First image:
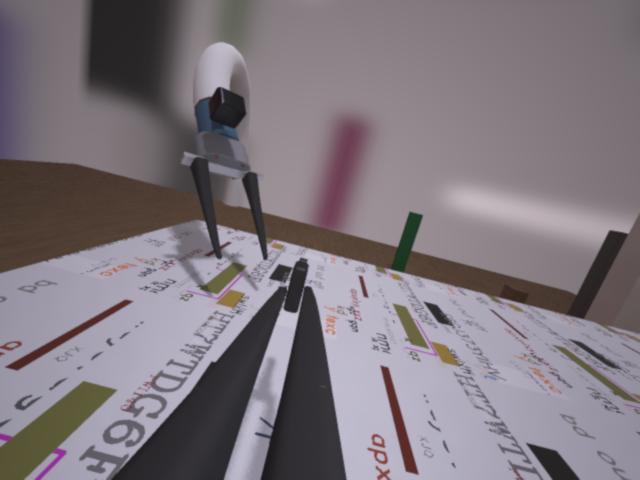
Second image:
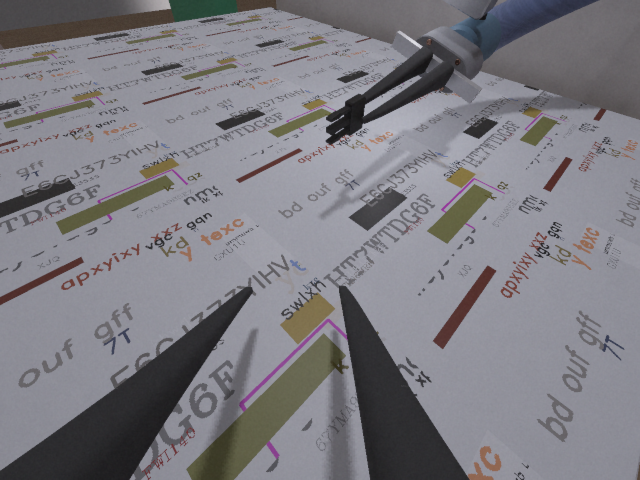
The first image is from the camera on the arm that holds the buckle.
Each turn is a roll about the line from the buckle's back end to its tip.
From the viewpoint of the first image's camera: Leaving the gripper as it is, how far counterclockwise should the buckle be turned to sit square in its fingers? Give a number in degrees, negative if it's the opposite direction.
15
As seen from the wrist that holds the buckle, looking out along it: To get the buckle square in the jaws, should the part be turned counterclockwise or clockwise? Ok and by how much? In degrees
counterclockwise, 15°
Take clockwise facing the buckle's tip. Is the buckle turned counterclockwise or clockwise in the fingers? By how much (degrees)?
counterclockwise, 15°
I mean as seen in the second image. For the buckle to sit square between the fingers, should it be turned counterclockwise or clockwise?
clockwise
